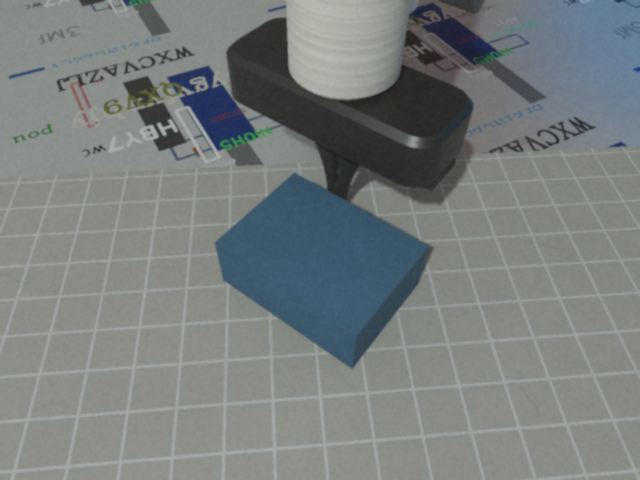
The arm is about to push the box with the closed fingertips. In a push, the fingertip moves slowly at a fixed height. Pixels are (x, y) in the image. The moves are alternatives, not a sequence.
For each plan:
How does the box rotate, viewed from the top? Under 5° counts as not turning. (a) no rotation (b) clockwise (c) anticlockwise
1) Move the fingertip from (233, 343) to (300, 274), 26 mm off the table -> a
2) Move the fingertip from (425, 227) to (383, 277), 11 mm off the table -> b
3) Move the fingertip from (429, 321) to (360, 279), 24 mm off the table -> a
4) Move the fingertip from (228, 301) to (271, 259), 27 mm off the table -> b
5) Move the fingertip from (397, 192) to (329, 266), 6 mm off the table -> a
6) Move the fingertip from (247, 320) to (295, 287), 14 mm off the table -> a
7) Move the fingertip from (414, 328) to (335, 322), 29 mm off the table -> b
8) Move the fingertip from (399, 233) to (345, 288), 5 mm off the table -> b
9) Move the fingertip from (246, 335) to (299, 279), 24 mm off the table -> a
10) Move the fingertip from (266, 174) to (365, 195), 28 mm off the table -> b
